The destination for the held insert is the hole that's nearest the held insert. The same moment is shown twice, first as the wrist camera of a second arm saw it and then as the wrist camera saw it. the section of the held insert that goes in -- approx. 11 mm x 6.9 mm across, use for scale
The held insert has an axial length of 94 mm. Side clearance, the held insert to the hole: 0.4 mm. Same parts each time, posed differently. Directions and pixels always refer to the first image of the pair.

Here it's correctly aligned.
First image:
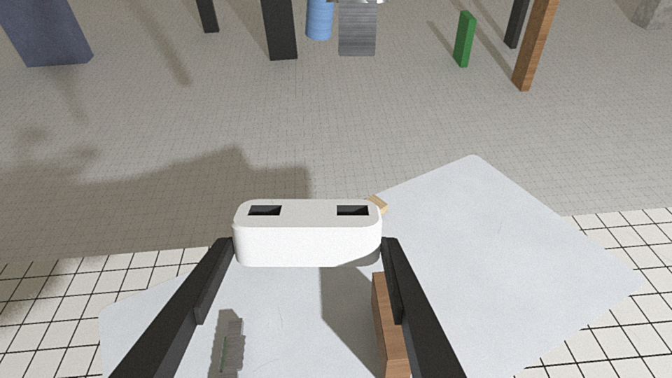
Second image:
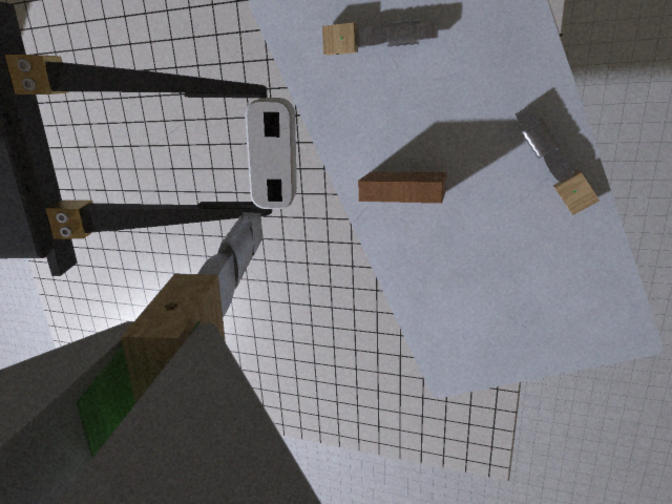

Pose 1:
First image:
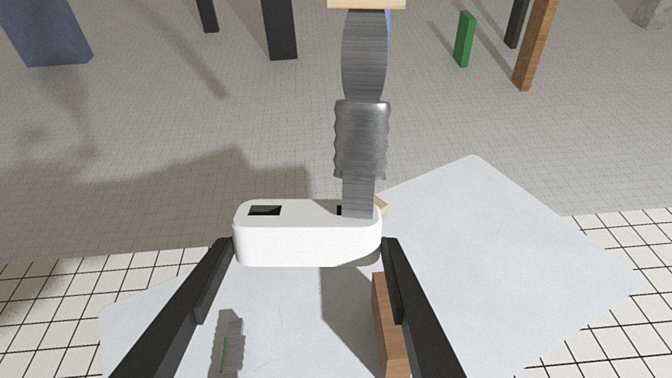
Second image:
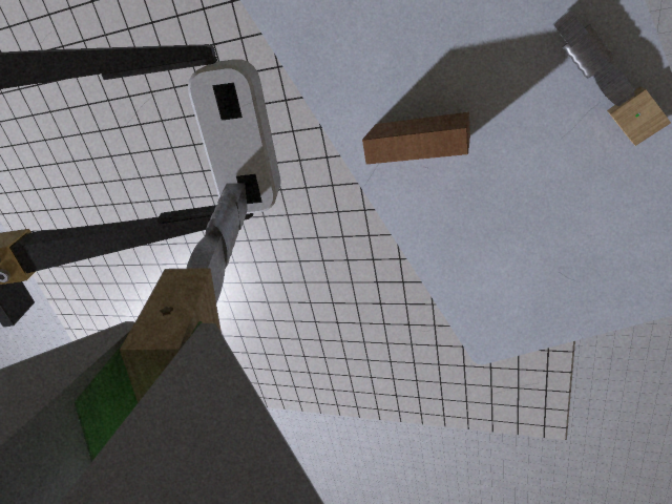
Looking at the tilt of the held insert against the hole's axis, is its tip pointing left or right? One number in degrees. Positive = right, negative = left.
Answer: -1

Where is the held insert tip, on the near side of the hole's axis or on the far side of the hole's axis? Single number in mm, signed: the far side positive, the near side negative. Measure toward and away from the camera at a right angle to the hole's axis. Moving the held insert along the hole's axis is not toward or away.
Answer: -4.7

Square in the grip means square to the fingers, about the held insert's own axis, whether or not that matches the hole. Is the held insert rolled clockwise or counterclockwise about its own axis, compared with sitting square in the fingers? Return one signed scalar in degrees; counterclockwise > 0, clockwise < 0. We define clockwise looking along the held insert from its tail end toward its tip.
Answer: 0

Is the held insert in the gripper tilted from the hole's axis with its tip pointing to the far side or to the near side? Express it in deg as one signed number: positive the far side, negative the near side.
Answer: -2

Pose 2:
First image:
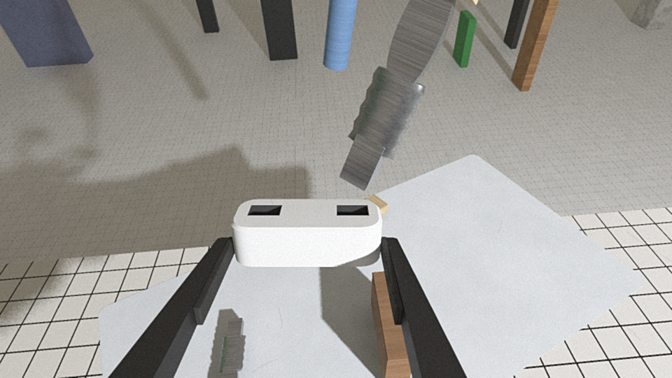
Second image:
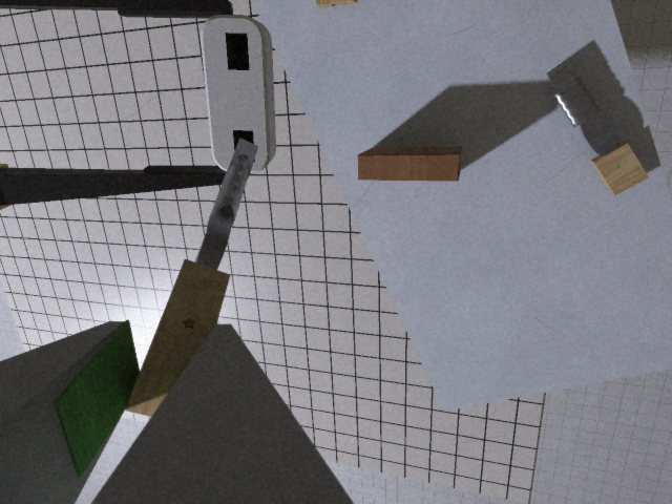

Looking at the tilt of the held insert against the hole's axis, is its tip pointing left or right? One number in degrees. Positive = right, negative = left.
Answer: -20

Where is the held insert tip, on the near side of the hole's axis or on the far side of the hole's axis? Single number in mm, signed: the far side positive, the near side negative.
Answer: +2.4

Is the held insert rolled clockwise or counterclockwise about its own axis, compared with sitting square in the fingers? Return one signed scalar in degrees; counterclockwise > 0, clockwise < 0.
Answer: -27

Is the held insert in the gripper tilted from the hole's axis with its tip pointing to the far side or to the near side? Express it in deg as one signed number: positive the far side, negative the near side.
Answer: -1

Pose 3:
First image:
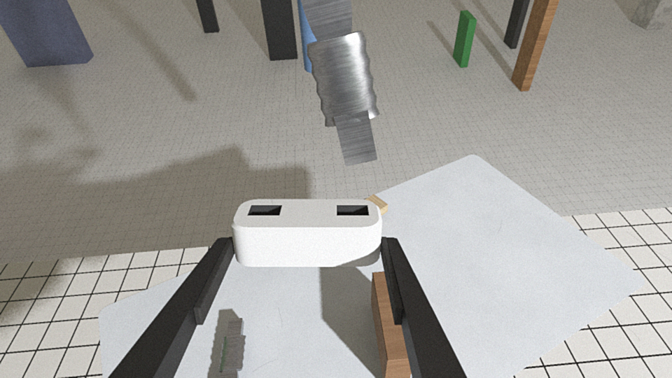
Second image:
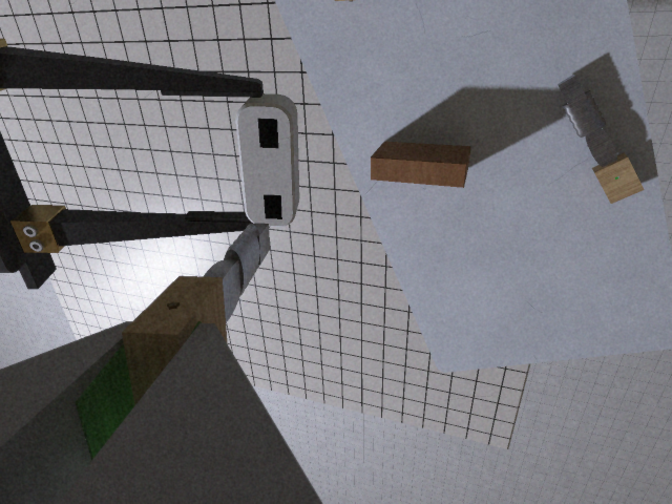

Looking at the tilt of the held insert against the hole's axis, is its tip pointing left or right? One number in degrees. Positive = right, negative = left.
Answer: +13

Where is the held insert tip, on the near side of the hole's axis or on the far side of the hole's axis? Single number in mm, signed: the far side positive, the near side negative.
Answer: -1.2

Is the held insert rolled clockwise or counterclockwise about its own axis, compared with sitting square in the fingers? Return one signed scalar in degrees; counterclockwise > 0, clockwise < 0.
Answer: 0

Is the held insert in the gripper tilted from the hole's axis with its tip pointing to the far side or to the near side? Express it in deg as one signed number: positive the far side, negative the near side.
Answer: +2

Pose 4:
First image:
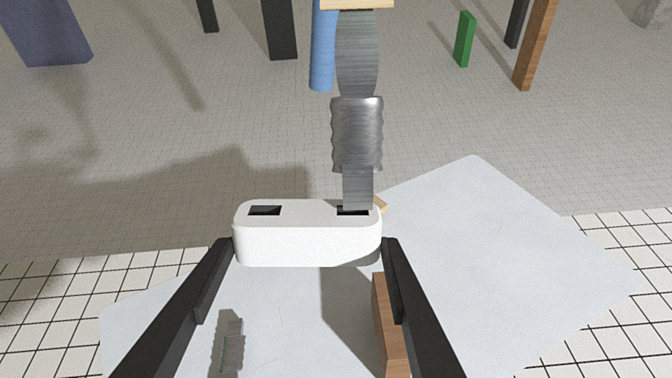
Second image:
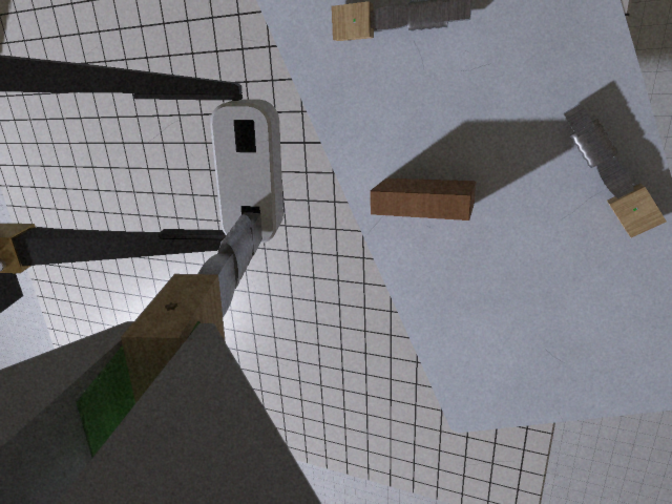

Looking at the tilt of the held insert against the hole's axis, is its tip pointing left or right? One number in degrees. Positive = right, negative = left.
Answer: +2

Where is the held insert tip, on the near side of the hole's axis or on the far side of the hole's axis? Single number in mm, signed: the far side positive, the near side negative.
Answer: +1.0

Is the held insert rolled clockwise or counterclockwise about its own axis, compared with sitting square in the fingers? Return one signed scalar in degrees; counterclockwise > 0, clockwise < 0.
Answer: 0

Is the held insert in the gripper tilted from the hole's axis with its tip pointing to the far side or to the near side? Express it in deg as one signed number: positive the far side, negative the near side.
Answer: -3
